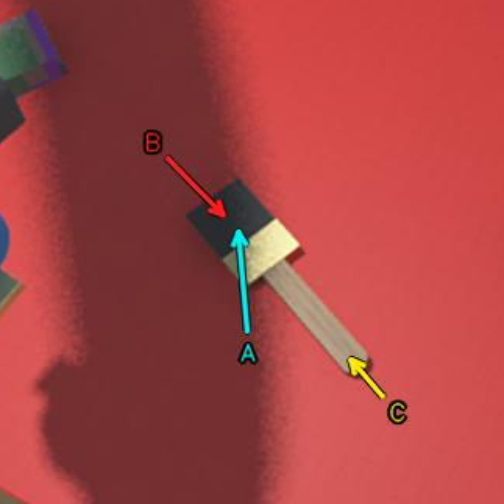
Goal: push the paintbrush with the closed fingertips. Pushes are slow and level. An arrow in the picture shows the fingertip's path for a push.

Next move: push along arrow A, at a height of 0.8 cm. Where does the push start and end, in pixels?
From (247, 331) to (238, 232)

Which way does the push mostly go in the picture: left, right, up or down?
up

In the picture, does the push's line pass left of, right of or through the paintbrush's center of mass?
Left of it

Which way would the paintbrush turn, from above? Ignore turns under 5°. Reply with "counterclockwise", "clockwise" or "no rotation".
clockwise
